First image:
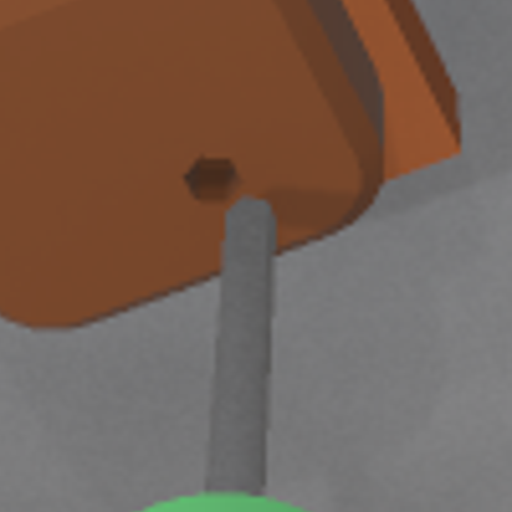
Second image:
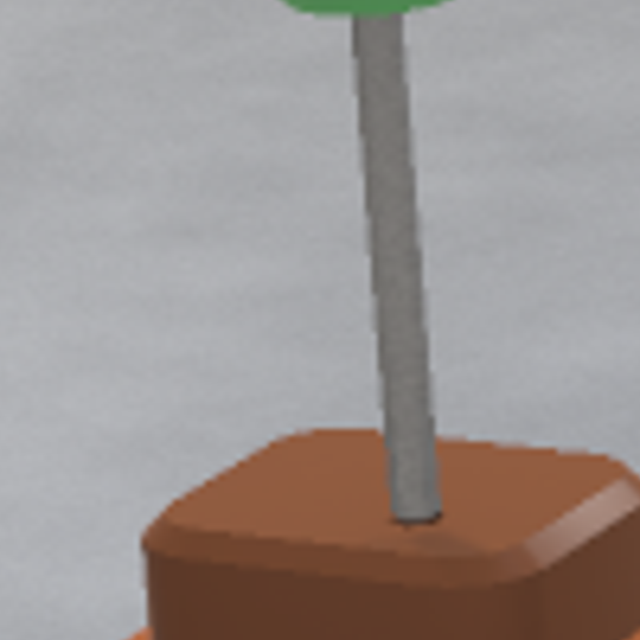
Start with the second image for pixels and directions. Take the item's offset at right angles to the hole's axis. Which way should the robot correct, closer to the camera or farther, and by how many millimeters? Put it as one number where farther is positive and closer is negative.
+4 mm
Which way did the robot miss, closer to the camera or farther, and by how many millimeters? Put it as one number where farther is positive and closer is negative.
-4 mm
